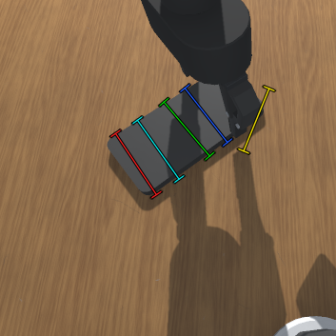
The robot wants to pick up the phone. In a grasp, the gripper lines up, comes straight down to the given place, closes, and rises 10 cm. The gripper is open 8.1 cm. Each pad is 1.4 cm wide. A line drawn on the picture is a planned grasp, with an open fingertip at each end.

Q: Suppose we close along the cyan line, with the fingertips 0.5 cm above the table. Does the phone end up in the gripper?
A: Yes.
